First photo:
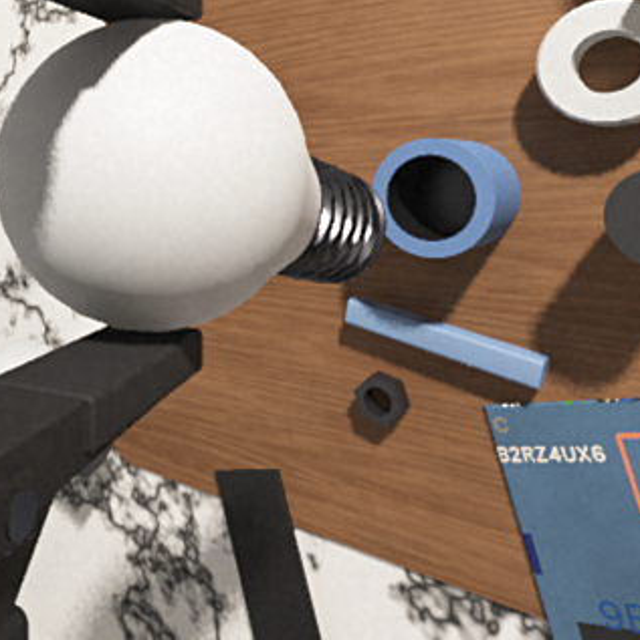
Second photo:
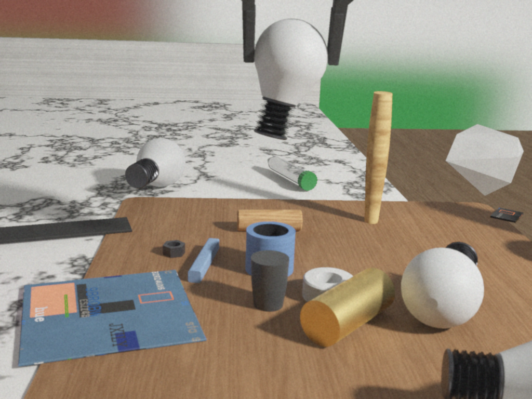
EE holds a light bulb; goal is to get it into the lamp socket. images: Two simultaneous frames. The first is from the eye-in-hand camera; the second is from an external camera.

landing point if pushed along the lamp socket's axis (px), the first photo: (442, 209)

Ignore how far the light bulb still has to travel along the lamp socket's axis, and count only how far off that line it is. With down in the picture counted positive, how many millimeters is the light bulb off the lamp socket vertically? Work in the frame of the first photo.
4 mm

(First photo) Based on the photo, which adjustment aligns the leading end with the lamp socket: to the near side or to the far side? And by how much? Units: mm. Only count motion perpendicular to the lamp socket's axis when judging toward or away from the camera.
3 mm to the far side

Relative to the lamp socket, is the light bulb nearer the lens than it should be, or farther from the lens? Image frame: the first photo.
Nearer
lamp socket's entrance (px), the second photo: (270, 230)
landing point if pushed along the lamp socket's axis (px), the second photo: (266, 231)
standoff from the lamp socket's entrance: 74 mm
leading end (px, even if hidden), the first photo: (335, 227)
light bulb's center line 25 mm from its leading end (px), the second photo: (279, 101)
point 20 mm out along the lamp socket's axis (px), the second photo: (271, 205)
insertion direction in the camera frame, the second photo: [-0.03, 0.95, 0.32]
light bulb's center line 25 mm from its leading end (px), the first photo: (267, 208)

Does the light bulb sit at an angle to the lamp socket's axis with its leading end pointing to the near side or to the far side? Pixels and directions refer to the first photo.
near side
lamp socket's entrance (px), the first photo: (429, 197)
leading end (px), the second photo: (270, 135)
